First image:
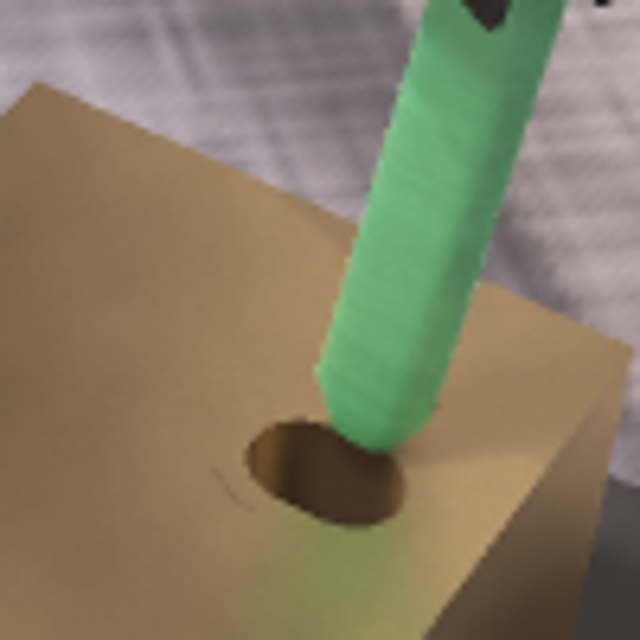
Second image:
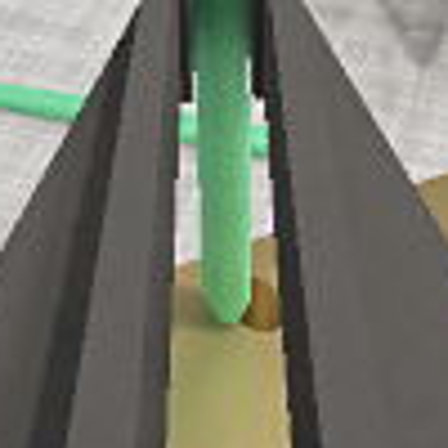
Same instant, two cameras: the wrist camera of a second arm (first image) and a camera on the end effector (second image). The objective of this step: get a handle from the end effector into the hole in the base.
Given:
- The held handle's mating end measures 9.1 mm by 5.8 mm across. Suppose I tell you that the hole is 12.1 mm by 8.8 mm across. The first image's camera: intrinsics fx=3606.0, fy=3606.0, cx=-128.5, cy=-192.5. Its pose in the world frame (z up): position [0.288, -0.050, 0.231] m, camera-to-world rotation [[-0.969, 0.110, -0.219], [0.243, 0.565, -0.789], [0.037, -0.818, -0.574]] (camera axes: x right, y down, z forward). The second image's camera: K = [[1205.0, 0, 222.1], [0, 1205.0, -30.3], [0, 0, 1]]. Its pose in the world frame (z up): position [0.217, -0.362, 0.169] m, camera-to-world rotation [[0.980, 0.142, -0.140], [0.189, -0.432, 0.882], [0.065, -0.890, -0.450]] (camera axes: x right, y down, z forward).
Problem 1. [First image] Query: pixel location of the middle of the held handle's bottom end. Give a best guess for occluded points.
(363, 428)
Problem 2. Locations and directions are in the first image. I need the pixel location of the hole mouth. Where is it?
(326, 473)
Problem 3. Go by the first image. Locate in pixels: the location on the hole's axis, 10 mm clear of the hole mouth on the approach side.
(342, 373)
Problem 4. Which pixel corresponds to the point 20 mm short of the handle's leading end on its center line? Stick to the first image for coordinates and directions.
(425, 231)
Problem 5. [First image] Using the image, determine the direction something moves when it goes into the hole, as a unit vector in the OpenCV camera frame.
[-0.04, 0.82, 0.57]
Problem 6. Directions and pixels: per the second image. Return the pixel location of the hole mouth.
(256, 303)
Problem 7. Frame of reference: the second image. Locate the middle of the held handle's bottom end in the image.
(226, 311)
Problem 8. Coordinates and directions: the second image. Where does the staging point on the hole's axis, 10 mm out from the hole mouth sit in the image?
(261, 251)
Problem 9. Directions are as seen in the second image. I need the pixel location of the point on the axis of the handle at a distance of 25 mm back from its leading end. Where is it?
(223, 168)
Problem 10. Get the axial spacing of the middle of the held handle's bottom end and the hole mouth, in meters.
0.0004
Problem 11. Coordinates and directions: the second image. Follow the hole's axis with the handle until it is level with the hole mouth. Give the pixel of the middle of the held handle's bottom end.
(225, 313)
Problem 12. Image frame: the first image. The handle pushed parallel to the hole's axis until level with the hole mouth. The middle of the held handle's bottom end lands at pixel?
(363, 432)
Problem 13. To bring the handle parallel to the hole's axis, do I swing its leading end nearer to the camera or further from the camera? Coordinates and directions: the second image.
Further
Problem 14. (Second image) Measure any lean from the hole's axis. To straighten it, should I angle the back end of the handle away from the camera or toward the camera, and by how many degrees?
Toward the camera, 3 degrees
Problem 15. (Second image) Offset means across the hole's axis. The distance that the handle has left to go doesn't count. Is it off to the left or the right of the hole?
left
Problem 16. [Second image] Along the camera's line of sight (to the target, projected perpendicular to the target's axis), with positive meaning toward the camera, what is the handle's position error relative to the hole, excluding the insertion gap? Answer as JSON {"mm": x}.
{"mm": 2.9}
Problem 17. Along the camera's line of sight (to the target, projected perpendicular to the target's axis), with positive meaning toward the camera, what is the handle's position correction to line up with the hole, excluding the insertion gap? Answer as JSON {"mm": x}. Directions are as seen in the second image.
{"mm": -2.9}
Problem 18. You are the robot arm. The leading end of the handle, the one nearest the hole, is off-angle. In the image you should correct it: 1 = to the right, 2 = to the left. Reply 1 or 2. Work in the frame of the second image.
2
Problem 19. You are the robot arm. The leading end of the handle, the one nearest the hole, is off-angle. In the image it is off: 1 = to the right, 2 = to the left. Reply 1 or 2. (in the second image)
1
